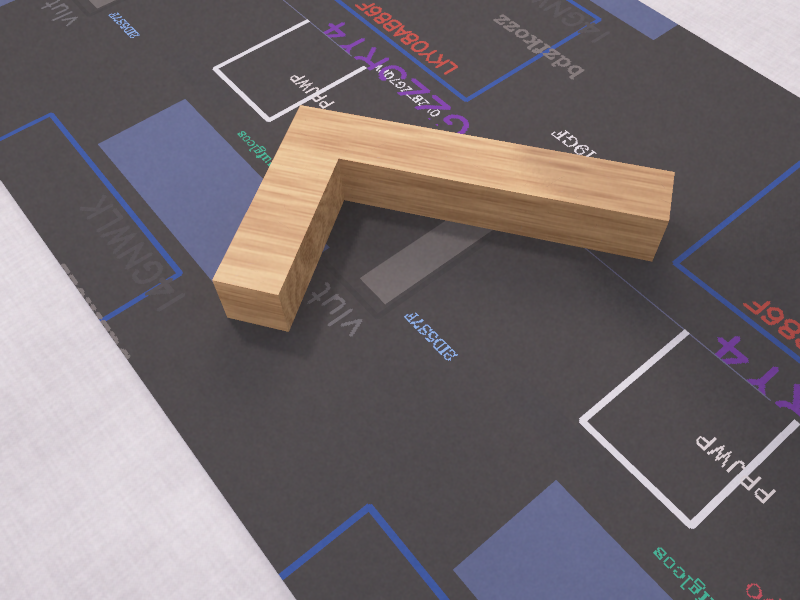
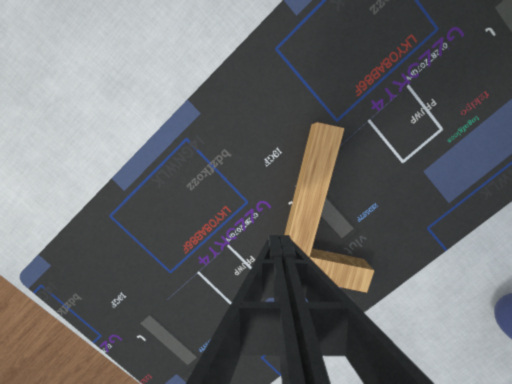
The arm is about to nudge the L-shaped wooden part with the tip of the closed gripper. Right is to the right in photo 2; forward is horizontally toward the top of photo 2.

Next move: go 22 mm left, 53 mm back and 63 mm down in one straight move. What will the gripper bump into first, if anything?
Nothing
